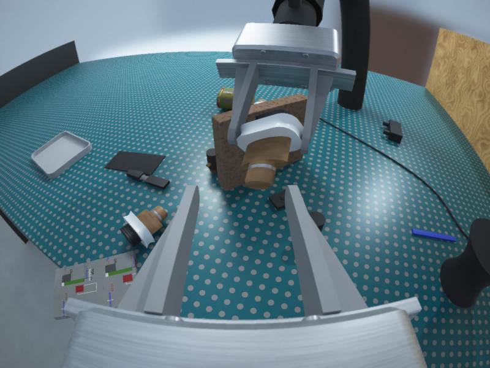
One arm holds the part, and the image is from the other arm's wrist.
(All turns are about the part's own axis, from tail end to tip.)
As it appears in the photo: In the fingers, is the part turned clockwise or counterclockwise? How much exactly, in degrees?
31° counterclockwise
